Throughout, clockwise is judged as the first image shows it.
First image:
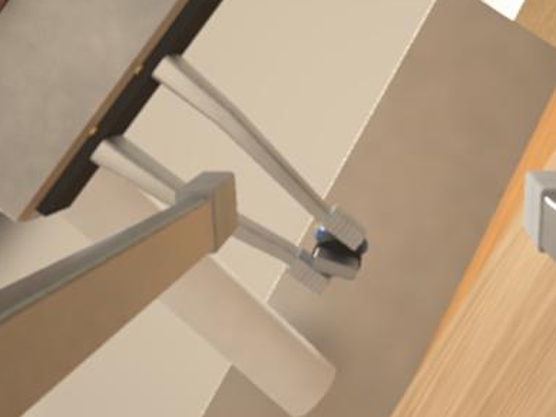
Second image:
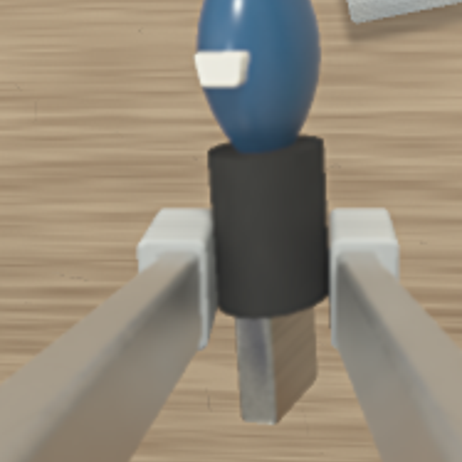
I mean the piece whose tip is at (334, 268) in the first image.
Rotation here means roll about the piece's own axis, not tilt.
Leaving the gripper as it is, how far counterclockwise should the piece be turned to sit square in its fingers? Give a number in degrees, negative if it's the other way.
-20
